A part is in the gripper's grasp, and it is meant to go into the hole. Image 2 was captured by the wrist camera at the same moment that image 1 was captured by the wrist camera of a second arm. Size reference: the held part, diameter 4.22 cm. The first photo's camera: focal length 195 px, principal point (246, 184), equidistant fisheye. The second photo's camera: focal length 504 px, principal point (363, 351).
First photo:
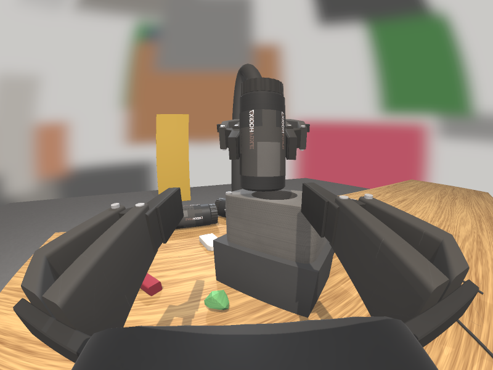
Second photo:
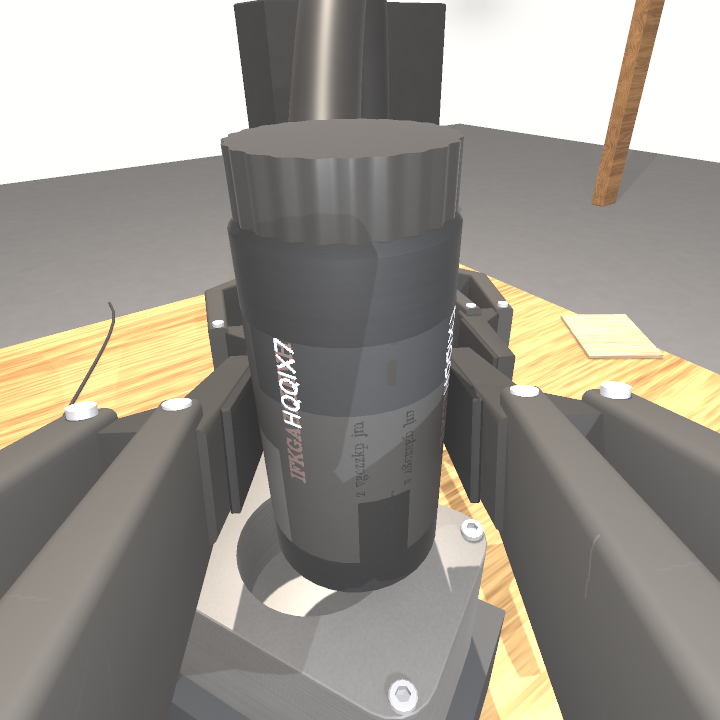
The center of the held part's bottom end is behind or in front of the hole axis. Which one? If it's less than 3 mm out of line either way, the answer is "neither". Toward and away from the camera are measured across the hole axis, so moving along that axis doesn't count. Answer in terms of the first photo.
neither
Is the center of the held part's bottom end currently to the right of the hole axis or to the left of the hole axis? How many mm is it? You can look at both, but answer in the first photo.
Left, 11.2 mm
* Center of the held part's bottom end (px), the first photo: (262, 187)
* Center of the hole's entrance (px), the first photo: (274, 194)
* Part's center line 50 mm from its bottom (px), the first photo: (262, 133)
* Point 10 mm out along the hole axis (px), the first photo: (274, 183)
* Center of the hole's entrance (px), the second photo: (316, 540)
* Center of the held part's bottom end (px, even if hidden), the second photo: (356, 523)
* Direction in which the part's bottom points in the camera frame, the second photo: [0.02, 0.85, 0.53]
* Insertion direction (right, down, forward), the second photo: [0.02, 0.85, 0.53]
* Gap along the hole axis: 6.3 mm
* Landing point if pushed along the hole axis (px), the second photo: (357, 539)
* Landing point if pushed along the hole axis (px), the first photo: (262, 194)
